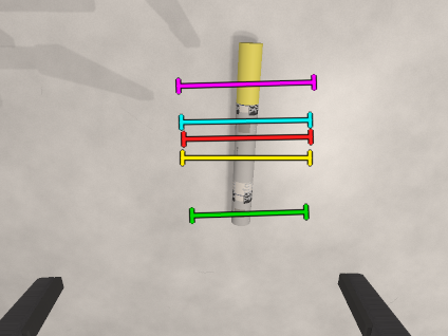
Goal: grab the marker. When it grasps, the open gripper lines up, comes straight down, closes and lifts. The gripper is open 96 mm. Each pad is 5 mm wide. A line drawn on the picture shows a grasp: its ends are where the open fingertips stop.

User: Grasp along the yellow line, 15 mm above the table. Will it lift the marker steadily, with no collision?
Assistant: No
